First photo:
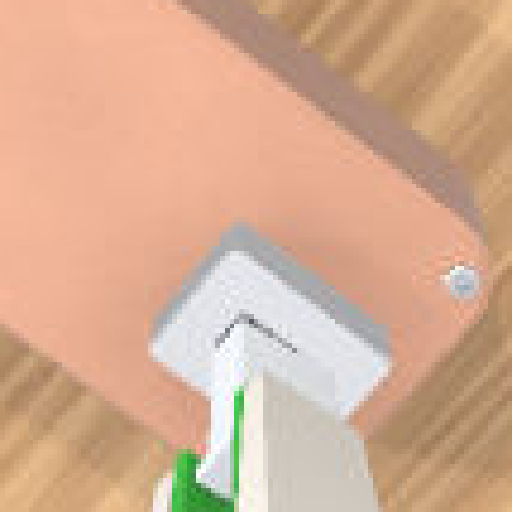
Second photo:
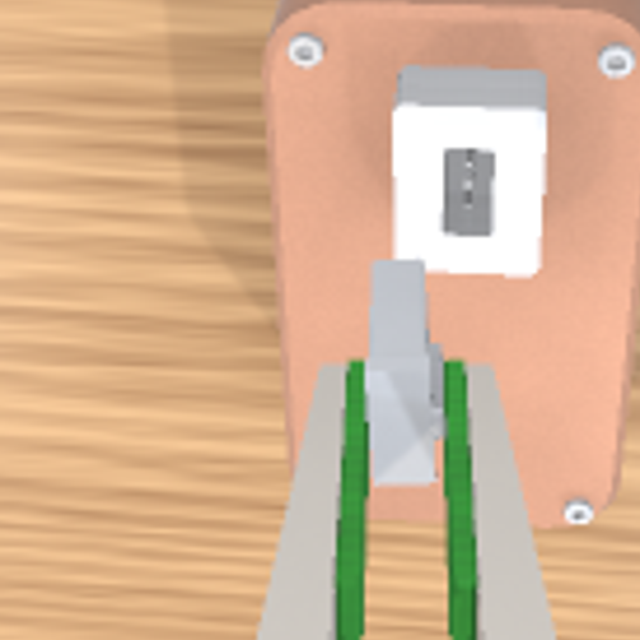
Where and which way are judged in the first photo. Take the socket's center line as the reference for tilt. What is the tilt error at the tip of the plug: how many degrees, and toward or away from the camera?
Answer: 7.1° toward the camera

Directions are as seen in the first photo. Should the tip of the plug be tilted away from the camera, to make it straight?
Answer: Yes

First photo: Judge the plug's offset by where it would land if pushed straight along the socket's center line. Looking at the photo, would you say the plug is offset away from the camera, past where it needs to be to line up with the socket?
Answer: No

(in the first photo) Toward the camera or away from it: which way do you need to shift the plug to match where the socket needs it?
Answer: Away

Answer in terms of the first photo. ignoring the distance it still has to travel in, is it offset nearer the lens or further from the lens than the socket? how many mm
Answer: nearer the lens, 7.4 mm
